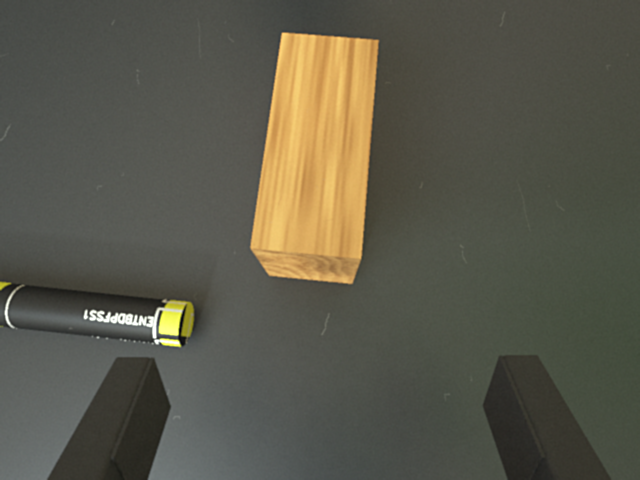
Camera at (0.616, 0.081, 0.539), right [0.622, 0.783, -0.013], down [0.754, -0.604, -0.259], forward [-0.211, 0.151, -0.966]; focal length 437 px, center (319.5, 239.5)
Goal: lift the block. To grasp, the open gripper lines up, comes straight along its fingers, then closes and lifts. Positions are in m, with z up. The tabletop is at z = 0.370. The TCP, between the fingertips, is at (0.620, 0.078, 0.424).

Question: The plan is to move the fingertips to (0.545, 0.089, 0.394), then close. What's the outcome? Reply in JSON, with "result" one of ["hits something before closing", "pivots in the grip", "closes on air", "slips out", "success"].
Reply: {"result": "hits something before closing"}

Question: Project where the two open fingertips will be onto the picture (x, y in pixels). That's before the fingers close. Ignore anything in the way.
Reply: (105, 183) and (334, 181)

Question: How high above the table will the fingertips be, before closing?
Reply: 0.024 m

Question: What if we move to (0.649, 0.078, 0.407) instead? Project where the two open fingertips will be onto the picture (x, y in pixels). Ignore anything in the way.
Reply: (242, 464) and (541, 464)
